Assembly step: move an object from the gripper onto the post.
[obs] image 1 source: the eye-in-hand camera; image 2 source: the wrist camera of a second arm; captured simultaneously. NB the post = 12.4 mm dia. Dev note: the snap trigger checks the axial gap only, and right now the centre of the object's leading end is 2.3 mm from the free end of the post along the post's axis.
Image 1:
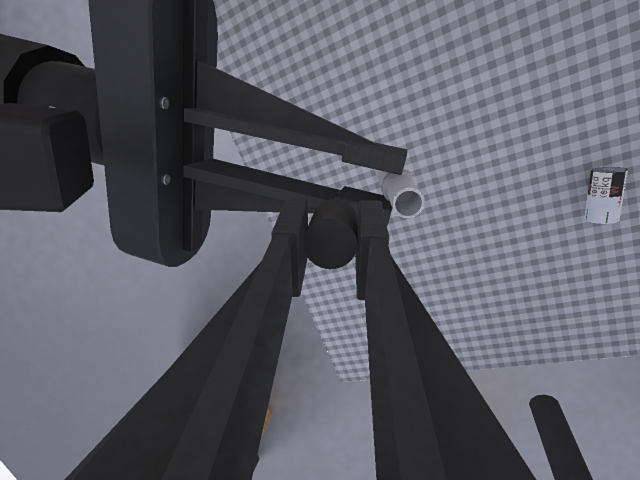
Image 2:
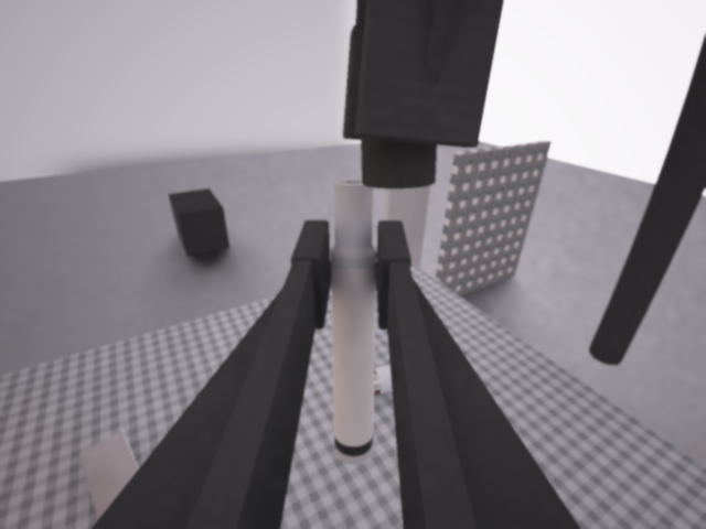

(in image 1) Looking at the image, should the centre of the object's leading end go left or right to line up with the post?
Right

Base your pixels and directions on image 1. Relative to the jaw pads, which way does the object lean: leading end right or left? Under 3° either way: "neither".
neither

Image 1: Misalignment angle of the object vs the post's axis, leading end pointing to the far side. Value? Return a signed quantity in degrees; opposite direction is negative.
3

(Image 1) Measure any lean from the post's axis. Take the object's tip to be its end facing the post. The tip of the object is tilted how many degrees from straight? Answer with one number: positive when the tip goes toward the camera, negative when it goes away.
-3°

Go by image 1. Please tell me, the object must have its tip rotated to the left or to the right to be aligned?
To the left.

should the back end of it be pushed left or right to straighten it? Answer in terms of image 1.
right

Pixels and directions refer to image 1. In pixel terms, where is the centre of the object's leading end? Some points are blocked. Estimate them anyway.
(334, 220)

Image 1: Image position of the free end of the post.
(408, 203)

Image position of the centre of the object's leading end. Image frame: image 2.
(398, 183)

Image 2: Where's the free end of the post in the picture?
(353, 182)

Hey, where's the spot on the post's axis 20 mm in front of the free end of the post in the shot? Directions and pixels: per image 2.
(353, 114)

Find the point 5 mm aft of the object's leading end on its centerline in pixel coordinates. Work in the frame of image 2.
(398, 162)

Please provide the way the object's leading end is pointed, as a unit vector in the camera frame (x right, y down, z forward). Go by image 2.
[0.04, 0.94, 0.35]

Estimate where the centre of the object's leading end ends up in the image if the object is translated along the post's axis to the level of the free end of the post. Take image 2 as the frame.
(397, 192)

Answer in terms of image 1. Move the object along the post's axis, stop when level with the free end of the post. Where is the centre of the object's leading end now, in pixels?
(335, 218)
